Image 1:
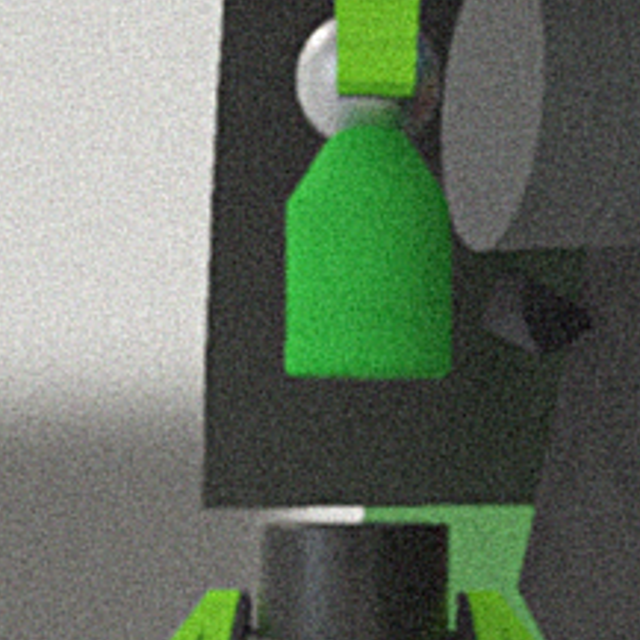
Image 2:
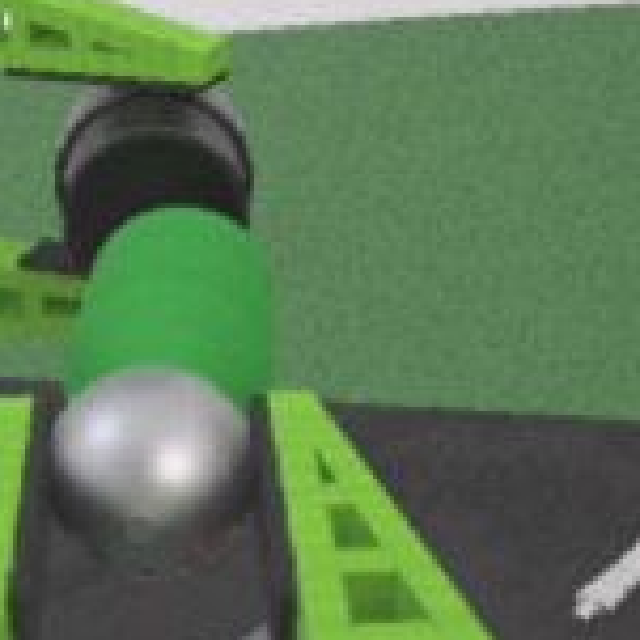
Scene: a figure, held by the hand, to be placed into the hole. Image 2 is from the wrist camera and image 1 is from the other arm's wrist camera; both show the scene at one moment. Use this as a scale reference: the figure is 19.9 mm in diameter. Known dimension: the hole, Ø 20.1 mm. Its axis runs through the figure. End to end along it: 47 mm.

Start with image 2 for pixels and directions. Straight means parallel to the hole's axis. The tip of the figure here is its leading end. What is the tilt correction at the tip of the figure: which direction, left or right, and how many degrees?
Left, 6°
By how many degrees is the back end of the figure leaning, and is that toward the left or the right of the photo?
6°, toward the left.
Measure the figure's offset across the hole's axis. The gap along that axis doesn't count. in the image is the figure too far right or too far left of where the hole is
too far right
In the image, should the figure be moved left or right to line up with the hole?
Left
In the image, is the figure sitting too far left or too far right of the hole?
Right
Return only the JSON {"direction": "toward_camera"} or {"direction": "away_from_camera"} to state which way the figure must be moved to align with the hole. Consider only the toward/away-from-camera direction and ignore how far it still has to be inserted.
{"direction": "toward_camera"}
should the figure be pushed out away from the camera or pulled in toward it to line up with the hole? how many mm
pulled in toward the camera, 2 mm
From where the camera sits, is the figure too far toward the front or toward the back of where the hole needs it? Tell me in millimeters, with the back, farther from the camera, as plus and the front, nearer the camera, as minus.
+2 mm
